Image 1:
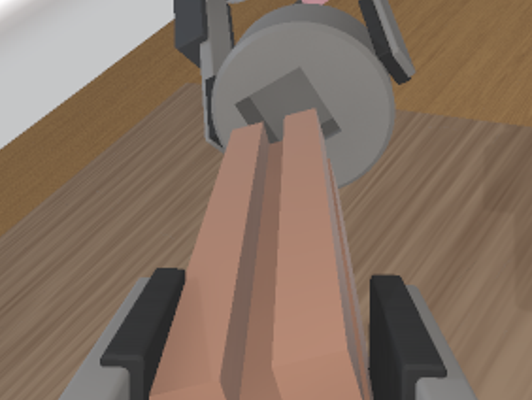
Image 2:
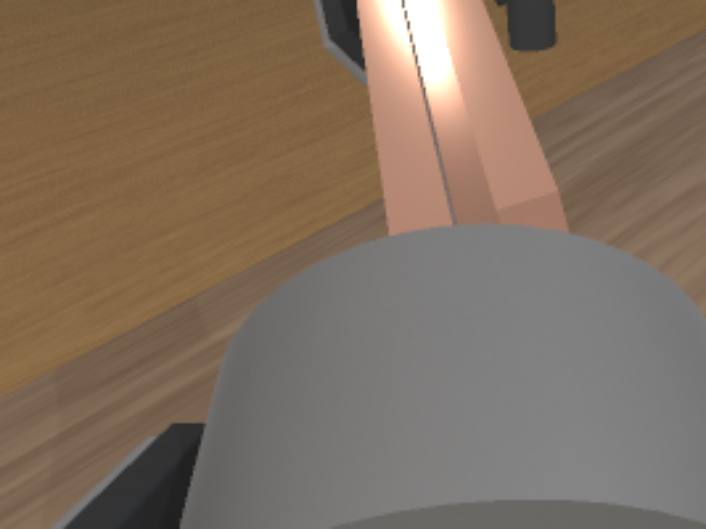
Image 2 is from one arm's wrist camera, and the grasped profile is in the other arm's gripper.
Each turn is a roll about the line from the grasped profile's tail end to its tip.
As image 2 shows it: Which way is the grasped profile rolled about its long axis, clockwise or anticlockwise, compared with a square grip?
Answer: clockwise

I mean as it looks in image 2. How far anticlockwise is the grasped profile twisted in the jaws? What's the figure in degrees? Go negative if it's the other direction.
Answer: -17

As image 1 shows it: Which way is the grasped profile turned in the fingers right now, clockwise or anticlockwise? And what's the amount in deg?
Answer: anticlockwise, 17 degrees

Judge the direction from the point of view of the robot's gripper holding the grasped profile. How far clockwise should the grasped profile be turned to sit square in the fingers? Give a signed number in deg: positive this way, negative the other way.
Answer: 17
